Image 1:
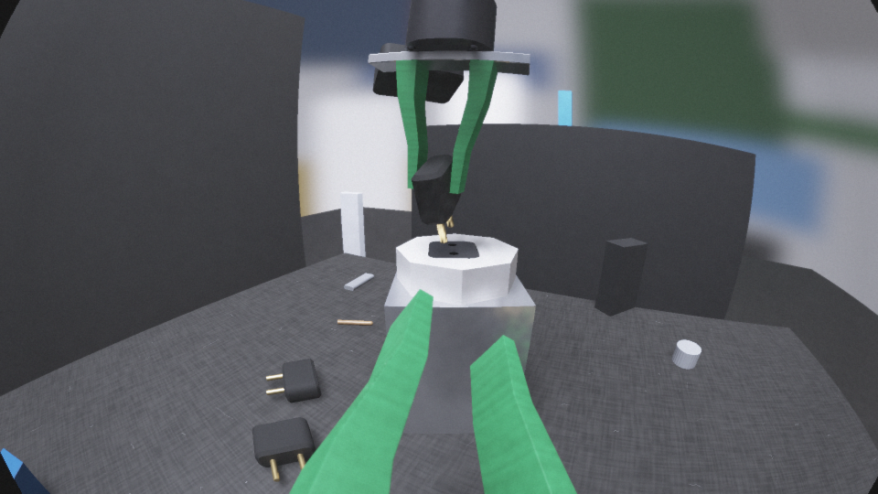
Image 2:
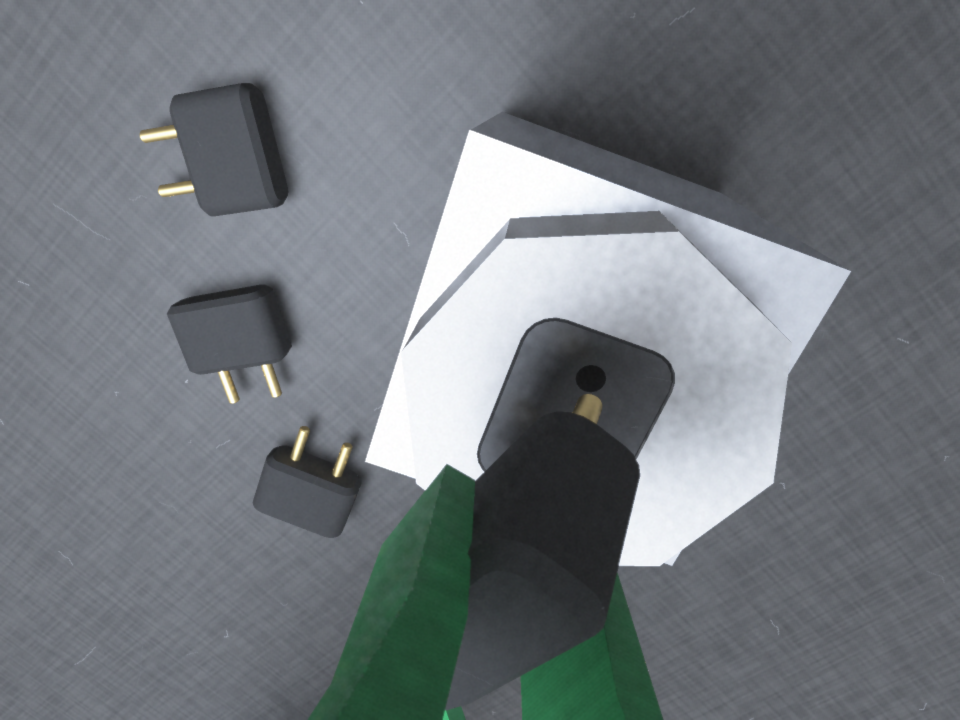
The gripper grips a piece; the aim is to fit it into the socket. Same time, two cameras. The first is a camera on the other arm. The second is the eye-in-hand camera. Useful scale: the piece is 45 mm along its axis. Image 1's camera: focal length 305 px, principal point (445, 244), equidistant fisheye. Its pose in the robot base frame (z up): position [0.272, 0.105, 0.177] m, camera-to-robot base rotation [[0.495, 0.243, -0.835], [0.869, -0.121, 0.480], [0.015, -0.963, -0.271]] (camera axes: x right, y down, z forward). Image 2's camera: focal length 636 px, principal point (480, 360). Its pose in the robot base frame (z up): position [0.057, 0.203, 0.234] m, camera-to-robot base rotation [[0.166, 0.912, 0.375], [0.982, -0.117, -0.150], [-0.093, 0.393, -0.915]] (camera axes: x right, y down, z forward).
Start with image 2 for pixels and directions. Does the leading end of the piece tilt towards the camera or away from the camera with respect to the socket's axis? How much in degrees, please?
8° towards
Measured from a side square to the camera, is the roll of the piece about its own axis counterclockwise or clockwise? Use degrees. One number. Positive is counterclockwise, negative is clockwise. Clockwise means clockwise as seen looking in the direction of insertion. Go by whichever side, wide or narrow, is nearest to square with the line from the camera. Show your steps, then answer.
Across its leading end, its midline runs from (549, 425) to (567, 439)
Square to the camera, that would run from (548, 427) to (569, 437)
So it's rolled about 18° clockwise
=> -18
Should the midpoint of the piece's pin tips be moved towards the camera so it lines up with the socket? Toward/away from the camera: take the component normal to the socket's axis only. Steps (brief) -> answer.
Image 2: leading end at (558, 432), socket at (571, 419)
Image 1: leading end at (447, 233), socket at (453, 249)
Let g be the gap along the axis, d the offset away from image 2's camera, and s the offset to the right in image 2
s ≈ -2.6 mm
In image 2 it looks 2.1 mm out along the axis: 0.48 g + 0.88 d + 0.02 s = 2.1
In image 1 it looks 9.3 mm out along the axis: 0.96 g - 0.25 d + 0.13 s = 9.3
Solving: g = 9.3 mm, d = -2.7 mm
=> No
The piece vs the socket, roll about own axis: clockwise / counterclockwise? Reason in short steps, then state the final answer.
Across its leading end, its midline runs from (549, 425) to (567, 439)
Matched to the socket, that would run from (548, 427) to (569, 437)
So it's rolled about 16° clockwise
=> Clockwise
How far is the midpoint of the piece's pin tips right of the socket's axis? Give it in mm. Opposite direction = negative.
-2.6
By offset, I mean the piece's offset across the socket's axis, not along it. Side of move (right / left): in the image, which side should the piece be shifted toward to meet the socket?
Right
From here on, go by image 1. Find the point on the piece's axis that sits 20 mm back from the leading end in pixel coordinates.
(441, 204)
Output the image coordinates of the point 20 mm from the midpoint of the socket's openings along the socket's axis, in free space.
(453, 217)
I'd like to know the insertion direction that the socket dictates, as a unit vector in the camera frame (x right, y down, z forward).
[-0.02, 0.96, 0.27]
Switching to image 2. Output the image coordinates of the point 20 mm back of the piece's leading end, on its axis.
(525, 509)
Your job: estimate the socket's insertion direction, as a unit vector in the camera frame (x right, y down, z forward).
[0.09, -0.39, 0.91]
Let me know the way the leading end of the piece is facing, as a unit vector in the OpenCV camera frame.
[0.35, -0.52, 0.78]
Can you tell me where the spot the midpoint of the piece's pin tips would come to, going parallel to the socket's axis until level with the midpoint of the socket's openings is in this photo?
(557, 408)
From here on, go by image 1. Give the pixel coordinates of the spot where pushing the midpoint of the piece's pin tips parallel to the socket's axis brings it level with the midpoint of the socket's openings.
(447, 248)
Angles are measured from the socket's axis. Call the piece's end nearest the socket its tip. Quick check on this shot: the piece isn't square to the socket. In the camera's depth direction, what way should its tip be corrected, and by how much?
Toward the camera, 15°
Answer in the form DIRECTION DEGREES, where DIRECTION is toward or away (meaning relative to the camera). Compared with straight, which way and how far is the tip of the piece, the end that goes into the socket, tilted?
away 15
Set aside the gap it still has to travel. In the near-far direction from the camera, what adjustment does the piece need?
Move it nearer the camera.
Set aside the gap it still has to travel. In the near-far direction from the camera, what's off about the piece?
It's too far from the camera.
